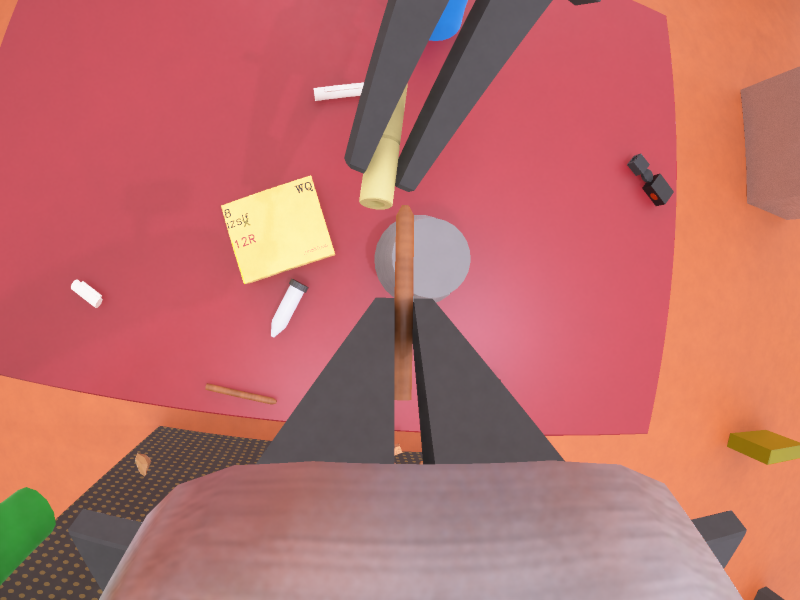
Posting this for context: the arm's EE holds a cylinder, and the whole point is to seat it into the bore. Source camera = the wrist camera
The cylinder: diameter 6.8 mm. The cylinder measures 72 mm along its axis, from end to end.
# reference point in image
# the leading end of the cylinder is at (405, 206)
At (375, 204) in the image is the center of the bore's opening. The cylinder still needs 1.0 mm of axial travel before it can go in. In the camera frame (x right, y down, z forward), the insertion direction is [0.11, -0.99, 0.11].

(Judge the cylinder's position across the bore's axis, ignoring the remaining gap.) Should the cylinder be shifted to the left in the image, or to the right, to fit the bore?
It should be shifted to the left.

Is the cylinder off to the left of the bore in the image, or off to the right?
It's off to the right.

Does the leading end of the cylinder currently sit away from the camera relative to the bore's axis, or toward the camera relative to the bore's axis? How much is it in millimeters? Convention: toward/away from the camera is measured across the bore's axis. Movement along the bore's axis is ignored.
toward, 5 mm

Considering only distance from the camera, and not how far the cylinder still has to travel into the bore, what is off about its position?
It is too close to the camera

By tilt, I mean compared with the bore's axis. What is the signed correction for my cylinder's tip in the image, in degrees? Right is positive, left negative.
5°

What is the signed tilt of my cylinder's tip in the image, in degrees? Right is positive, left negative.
-5°

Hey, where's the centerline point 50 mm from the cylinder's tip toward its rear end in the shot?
(403, 338)

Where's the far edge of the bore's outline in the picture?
(375, 207)

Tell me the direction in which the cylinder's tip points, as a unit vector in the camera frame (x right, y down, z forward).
[0.02, -0.99, 0.11]

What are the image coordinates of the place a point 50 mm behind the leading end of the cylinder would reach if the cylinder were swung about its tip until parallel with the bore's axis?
(390, 337)

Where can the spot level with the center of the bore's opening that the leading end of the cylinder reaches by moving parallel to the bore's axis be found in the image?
(405, 203)

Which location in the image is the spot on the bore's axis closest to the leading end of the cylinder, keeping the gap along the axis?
(375, 206)

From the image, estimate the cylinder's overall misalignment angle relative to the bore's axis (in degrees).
5°
